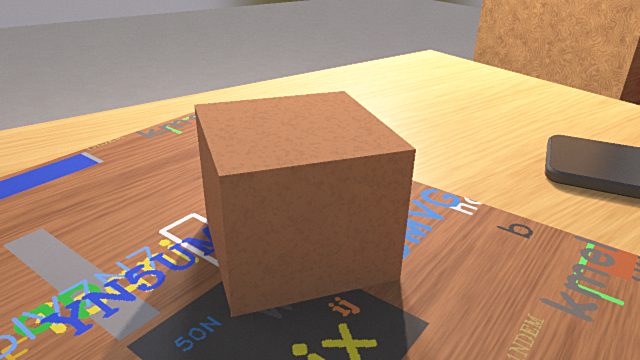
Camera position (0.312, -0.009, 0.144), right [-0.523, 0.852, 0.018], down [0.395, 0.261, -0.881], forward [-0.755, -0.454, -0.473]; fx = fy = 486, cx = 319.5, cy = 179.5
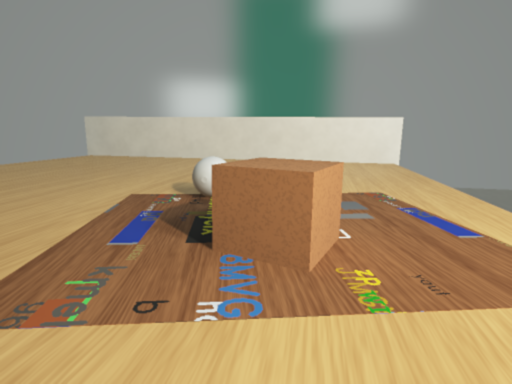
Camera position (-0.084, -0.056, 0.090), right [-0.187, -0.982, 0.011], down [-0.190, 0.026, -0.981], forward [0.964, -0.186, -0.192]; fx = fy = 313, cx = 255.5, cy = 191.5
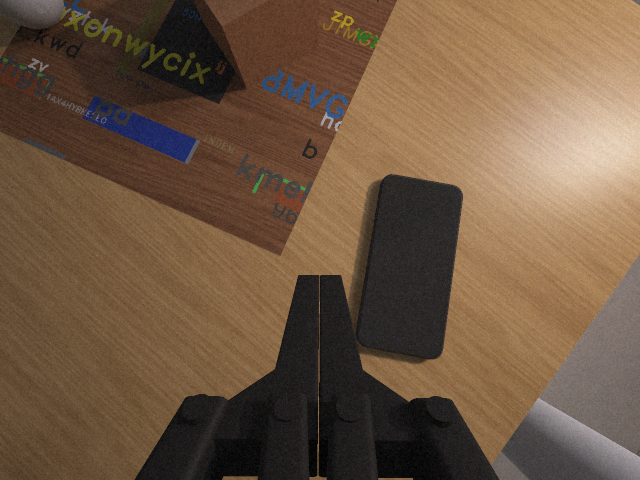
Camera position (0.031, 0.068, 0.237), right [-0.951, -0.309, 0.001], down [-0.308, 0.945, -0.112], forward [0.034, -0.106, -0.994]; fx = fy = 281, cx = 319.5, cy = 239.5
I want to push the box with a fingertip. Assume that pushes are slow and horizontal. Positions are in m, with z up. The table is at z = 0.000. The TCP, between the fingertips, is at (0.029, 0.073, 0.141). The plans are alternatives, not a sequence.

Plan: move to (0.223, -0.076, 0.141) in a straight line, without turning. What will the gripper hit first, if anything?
Nothing

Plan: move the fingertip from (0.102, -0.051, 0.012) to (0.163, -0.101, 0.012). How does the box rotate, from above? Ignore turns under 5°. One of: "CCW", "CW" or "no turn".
CW

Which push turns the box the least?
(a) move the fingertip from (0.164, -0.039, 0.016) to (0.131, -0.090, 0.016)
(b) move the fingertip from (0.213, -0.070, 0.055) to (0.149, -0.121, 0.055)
(b)

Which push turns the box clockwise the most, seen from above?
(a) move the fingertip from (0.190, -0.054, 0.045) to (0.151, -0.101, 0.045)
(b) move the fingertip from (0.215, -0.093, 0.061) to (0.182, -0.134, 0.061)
(b)

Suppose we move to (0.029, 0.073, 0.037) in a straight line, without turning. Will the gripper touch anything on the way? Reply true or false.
false

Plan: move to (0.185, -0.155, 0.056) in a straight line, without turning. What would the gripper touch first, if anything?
The box

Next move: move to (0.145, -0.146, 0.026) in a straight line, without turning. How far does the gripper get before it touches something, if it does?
About 0.204 m

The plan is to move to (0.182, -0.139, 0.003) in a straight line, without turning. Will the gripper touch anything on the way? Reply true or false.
true

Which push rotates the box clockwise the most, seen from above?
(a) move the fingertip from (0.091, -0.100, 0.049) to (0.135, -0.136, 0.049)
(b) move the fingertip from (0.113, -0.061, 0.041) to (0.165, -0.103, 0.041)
(b)
